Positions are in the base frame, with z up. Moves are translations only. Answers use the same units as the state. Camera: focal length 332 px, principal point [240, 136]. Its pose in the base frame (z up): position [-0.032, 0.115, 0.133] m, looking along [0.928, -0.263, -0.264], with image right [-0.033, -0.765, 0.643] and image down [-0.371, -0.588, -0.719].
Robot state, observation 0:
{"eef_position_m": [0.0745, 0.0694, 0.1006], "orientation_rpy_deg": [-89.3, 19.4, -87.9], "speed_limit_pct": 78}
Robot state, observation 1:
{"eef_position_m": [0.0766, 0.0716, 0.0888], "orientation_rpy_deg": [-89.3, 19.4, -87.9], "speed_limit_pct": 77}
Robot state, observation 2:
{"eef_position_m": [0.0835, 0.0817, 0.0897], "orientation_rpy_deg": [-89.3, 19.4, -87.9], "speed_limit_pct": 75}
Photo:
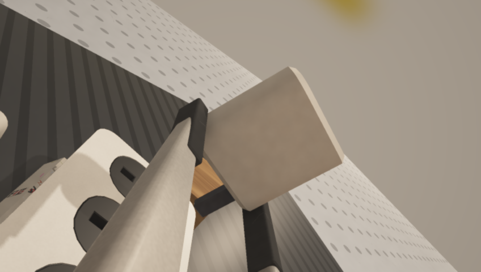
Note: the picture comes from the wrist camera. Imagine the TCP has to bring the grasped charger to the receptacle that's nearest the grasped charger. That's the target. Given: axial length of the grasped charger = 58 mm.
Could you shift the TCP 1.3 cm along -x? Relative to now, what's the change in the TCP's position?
[-0.0130, 0.0000, 0.0000]
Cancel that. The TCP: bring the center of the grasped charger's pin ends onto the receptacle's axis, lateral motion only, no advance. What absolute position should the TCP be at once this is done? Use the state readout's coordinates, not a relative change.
[0.0837, 0.0815, 0.0897]
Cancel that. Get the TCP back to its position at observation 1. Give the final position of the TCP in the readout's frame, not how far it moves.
[0.0766, 0.0716, 0.0888]
